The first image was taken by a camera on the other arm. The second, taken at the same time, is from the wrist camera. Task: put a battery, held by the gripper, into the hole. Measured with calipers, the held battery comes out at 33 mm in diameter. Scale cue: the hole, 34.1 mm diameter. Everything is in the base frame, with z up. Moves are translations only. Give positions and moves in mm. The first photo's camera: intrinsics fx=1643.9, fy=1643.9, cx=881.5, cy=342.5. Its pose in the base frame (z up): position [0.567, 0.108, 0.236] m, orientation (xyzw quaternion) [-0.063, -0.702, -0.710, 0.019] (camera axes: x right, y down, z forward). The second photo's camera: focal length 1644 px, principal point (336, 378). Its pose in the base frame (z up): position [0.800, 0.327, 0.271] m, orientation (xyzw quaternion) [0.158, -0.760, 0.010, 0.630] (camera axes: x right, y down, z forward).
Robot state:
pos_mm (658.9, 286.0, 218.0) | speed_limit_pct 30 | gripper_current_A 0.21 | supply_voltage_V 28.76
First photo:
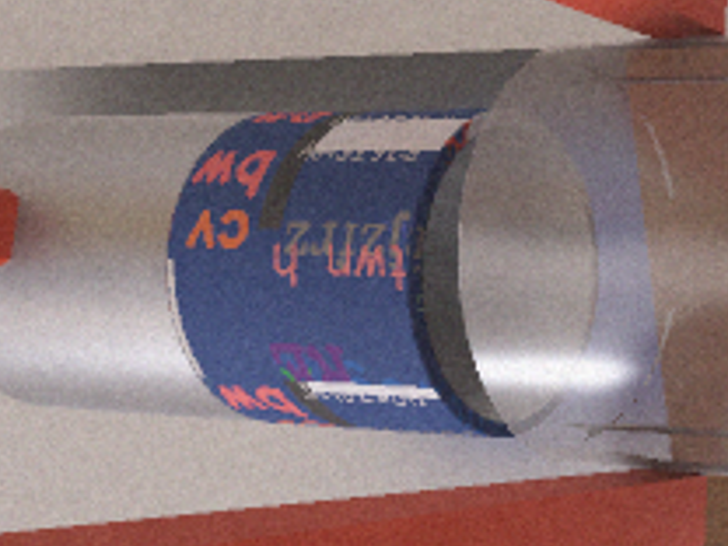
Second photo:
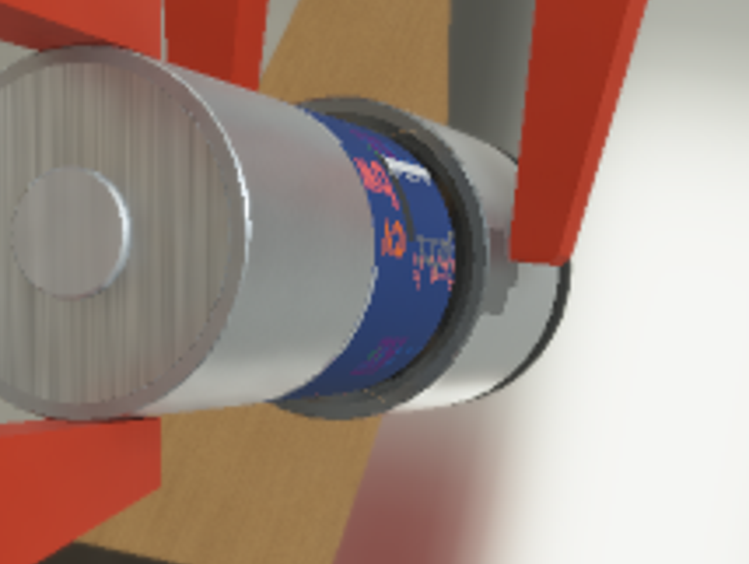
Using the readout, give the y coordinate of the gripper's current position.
286.0
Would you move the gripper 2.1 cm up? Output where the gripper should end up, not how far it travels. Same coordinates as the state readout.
(658.9, 286.0, 239.0)
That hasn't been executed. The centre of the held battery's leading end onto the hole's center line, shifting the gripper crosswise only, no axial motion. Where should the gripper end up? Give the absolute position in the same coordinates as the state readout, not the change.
(658.6, 285.9, 215.9)
